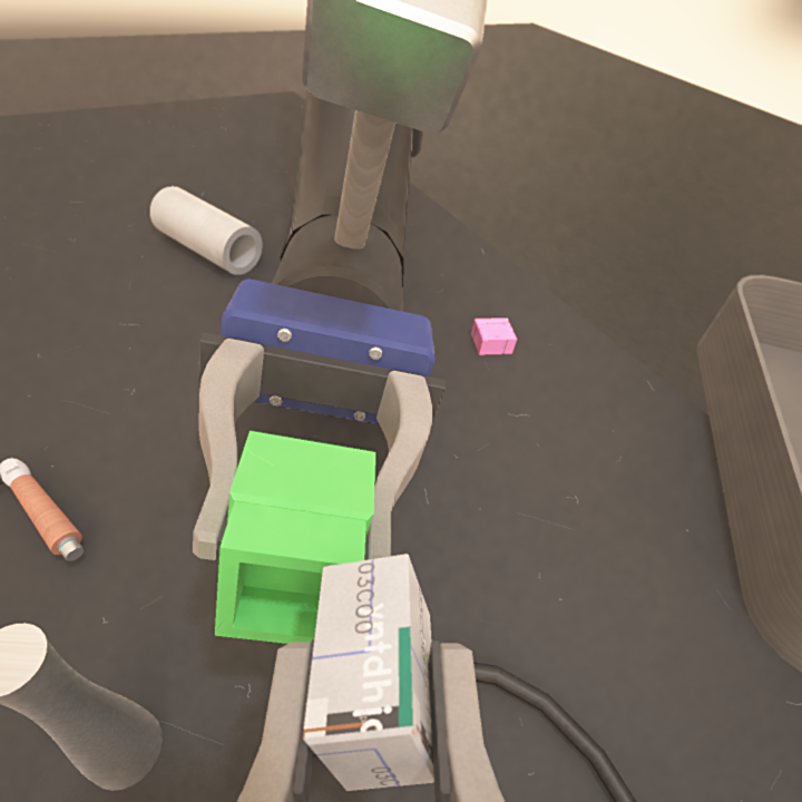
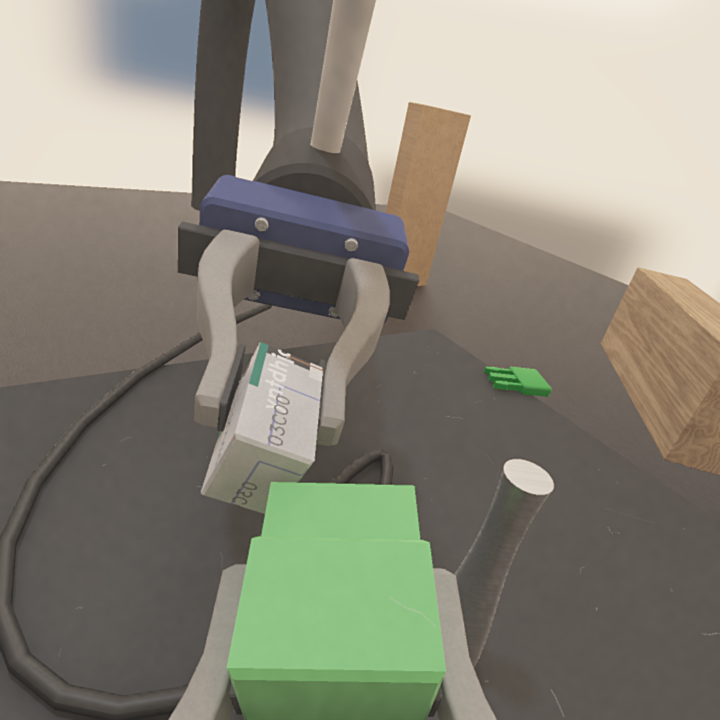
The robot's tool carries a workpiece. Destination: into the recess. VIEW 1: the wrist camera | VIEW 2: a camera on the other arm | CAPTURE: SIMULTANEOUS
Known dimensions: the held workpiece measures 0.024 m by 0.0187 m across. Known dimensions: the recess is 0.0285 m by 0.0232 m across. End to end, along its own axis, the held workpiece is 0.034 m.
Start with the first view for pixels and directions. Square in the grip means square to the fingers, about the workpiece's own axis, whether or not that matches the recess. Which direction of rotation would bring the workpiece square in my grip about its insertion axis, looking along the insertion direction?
Clockwise
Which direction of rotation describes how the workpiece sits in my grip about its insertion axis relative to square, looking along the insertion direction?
Counterclockwise
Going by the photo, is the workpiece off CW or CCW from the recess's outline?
It's off 26.7° CCW.
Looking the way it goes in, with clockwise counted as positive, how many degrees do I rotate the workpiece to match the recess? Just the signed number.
+26.7
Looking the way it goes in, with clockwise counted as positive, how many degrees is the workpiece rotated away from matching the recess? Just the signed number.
-26.7
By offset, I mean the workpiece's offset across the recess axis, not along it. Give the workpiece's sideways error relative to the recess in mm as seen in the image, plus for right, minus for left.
+21.8 mm
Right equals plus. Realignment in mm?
-21.8 mm
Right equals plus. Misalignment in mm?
21.8 mm
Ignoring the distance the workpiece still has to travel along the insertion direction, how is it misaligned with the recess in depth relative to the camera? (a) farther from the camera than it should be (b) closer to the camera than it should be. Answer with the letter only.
b
